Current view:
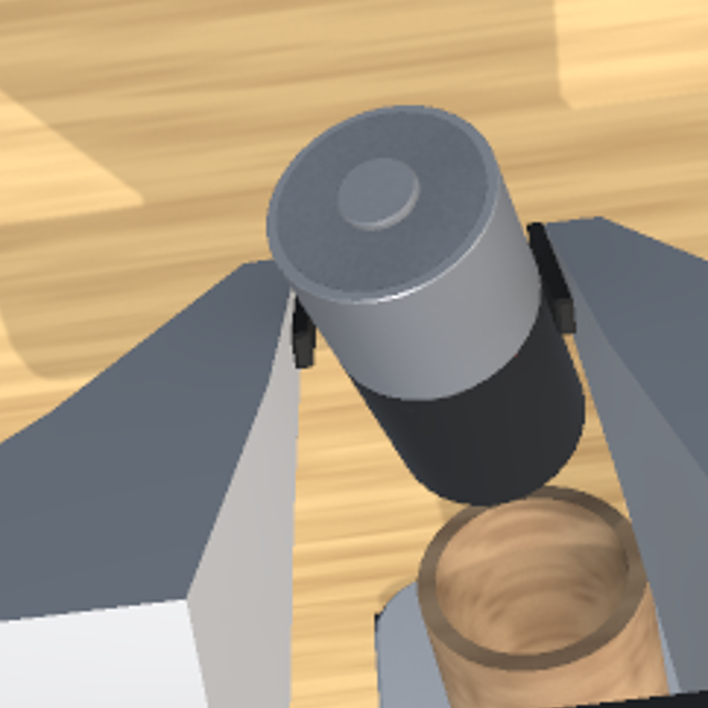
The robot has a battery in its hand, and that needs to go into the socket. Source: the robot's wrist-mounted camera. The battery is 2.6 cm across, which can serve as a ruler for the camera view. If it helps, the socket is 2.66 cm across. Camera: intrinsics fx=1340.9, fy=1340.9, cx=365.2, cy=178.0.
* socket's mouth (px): (530, 572)
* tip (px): (489, 416)
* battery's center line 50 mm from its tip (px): (379, 197)
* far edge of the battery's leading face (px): (467, 337)
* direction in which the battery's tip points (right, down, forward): [0.30, 0.60, 0.74]
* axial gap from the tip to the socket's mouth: 21.8 mm
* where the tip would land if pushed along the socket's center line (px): (516, 527)
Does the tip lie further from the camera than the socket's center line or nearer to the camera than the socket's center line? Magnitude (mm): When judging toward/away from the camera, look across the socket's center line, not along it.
further, 8.3 mm
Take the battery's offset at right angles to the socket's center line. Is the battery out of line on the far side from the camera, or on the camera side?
On the far side from the camera, 8.3 mm.
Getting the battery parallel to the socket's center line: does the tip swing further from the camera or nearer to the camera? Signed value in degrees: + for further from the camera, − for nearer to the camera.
-17
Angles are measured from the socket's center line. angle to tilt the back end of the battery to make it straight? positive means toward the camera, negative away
-17°
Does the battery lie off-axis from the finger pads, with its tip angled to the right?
yes
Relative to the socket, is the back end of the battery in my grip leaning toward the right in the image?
No
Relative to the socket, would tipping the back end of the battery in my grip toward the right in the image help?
Yes
